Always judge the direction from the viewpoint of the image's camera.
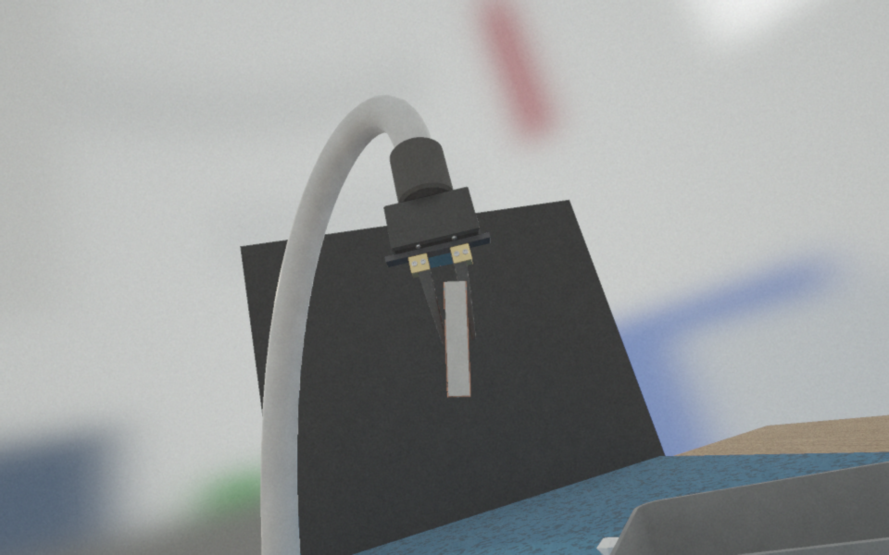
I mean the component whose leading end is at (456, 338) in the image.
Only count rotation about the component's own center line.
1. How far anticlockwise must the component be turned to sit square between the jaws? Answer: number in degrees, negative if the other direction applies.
+11.1
